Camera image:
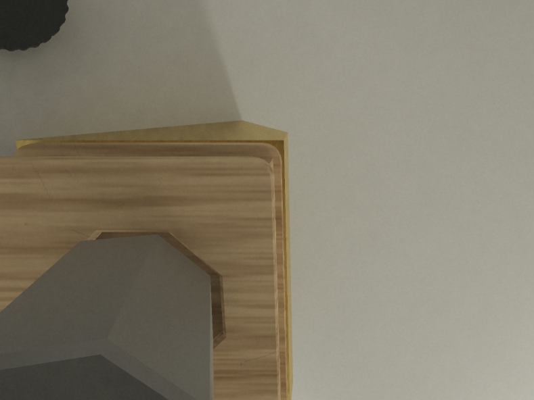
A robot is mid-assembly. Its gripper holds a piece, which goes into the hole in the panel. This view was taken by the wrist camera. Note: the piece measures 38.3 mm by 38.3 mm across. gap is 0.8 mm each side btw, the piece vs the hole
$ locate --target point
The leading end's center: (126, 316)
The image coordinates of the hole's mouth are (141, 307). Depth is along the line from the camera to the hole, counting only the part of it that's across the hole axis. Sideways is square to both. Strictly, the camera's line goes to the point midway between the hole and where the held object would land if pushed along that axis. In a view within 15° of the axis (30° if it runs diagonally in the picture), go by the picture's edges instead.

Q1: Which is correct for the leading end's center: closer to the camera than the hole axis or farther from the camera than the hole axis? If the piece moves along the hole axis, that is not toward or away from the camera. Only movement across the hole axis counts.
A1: Closer

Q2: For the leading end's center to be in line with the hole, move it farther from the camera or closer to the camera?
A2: Farther

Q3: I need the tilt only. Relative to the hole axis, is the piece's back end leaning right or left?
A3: Right

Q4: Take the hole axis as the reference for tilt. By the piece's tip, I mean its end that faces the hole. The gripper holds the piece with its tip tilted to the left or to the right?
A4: The tip is tilted to the left.

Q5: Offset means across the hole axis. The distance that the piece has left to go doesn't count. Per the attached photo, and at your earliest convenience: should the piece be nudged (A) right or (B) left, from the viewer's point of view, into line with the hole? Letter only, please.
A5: A

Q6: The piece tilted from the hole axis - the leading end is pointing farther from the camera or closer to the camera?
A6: Farther

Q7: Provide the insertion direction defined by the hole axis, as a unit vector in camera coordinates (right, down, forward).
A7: [0.00, -0.23, 0.97]

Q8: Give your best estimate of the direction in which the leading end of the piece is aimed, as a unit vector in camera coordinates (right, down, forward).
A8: [-0.27, -0.07, 0.96]

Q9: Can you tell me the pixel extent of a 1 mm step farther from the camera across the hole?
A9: 3.5

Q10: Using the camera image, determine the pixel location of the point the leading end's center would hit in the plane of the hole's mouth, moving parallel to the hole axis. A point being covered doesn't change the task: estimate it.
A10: (140, 298)
